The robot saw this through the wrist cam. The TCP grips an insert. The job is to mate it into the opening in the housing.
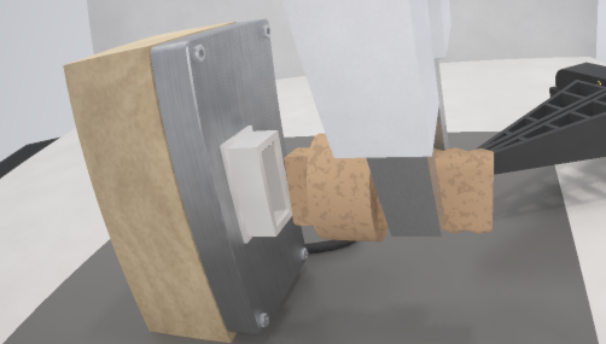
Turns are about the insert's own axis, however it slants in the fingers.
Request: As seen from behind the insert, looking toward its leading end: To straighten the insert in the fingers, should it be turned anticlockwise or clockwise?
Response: anticlockwise
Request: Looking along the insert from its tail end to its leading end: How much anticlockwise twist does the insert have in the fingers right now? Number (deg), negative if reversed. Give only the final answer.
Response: -28
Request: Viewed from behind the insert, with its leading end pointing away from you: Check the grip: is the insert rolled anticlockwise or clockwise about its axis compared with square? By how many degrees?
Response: 28° clockwise
